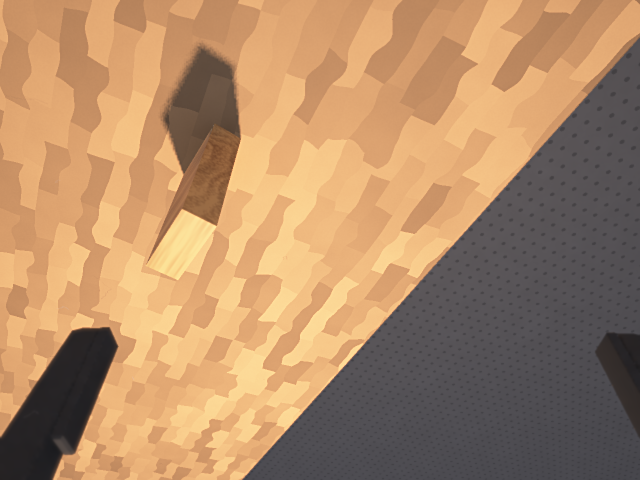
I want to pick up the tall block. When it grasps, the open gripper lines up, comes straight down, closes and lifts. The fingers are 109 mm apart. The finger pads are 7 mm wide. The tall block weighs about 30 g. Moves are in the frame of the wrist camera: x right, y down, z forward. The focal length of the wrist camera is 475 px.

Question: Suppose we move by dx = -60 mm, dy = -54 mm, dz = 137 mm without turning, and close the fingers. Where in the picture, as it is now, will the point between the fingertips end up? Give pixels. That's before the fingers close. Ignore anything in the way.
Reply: [218, 178]

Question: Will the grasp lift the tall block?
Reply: Yes.

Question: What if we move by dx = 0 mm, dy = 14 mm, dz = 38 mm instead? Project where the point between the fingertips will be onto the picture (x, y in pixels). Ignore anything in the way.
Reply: [347, 359]

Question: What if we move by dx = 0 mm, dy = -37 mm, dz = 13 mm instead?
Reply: [352, 180]
